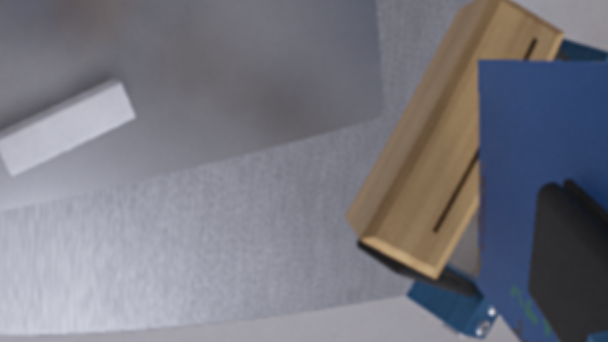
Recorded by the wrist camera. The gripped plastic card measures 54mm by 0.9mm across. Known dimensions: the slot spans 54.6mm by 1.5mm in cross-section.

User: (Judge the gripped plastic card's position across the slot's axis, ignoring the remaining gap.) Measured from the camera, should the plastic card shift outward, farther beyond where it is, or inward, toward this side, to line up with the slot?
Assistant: Outward

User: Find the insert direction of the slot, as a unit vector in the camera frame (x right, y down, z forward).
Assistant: [-0.03, 0.14, 0.99]

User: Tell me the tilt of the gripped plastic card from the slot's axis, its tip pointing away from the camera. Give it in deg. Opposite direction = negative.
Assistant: 1

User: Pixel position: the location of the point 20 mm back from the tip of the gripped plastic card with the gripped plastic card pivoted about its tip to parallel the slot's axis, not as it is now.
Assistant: (509,184)

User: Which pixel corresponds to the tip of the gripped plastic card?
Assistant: (480,175)

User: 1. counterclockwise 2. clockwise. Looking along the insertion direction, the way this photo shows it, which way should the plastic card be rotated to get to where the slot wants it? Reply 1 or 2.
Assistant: 2

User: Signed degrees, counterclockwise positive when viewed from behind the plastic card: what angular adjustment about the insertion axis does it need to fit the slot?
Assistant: -31

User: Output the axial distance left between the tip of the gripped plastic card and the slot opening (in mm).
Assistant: 9.7

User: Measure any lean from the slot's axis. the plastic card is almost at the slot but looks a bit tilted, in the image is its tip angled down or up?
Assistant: its tip is angled up.

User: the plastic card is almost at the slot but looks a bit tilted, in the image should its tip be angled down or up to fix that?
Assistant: its tip should be angled down.

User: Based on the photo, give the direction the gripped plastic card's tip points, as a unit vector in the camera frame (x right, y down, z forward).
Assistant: [0.01, 0.06, 1.00]

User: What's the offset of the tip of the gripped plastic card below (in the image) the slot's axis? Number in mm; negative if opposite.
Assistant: 9.9

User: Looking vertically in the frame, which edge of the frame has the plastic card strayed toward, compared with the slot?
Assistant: The bottom edge

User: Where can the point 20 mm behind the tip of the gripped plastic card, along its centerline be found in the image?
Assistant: (505,192)

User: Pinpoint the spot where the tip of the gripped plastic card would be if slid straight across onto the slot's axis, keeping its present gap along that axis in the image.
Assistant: (500,136)

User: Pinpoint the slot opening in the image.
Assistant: (487,134)

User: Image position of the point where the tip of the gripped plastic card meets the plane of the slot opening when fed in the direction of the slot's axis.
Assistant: (468,171)
